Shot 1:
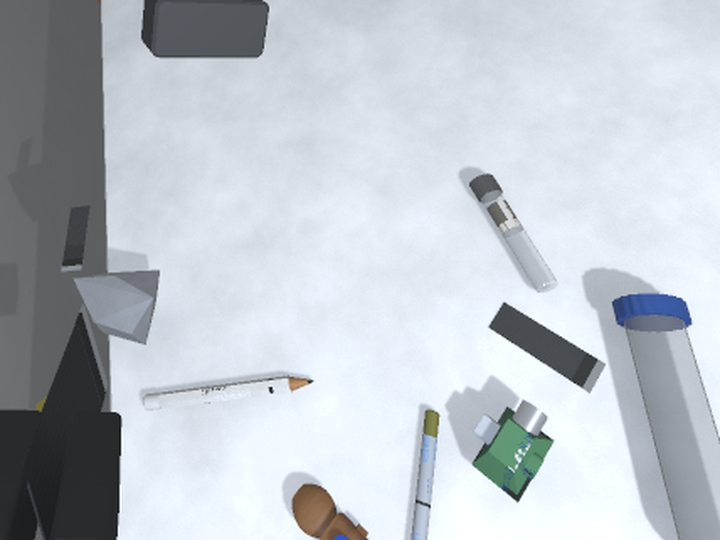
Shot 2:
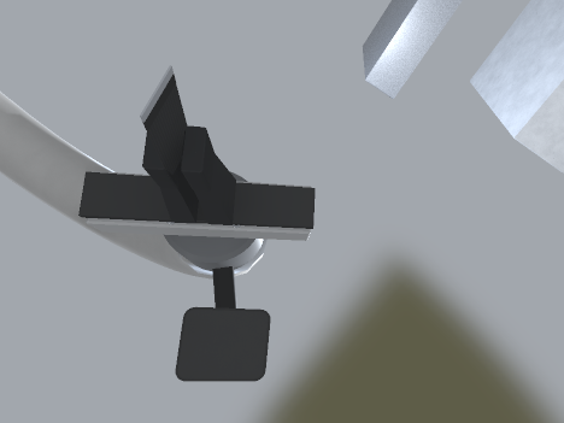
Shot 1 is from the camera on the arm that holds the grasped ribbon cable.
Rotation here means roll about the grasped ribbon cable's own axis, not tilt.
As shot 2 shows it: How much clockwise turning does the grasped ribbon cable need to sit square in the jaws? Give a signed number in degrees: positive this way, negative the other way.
-19
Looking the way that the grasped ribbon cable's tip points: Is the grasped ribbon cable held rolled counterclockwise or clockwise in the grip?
Counterclockwise
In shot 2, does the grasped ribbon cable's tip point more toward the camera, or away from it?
Toward
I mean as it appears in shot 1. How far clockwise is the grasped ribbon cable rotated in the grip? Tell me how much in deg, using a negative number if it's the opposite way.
-19
